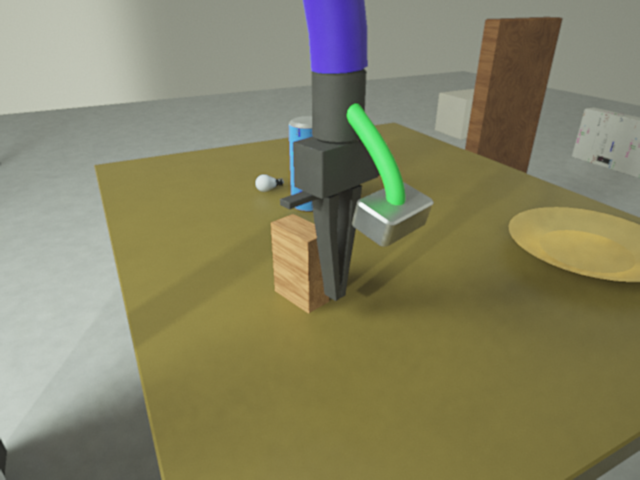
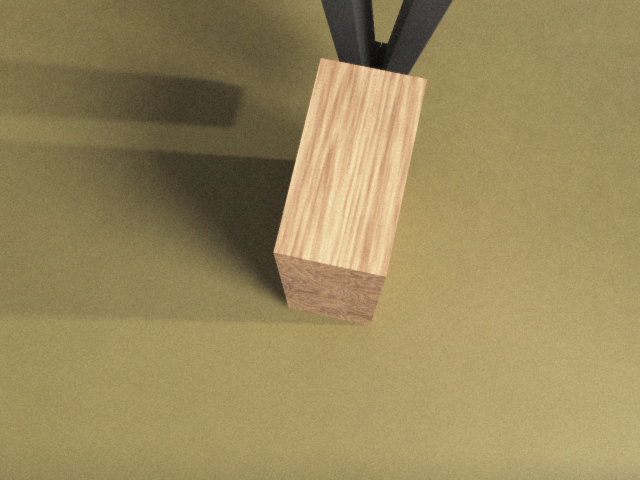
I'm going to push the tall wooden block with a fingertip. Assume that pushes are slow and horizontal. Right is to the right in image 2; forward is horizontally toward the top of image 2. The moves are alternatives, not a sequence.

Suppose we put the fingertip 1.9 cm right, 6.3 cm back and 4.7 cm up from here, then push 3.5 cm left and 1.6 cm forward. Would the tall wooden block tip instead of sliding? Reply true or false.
true

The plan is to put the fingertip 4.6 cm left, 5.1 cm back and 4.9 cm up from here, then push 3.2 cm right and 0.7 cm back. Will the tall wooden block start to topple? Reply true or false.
true
